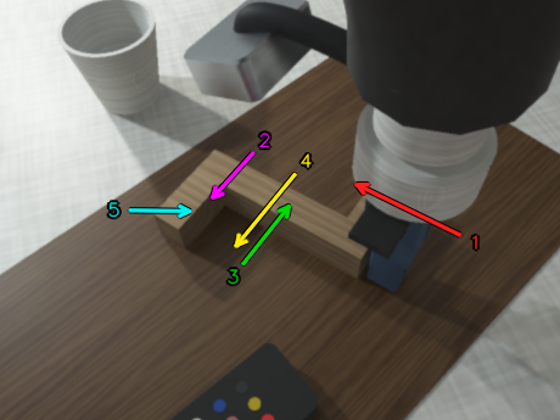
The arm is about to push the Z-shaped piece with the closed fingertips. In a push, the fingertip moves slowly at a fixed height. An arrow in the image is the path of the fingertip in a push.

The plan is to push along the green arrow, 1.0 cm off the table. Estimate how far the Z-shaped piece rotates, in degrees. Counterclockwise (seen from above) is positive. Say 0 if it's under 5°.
0

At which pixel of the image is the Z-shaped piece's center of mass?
(282, 211)

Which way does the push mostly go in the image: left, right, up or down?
up

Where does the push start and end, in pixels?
From (243, 263) to (288, 206)
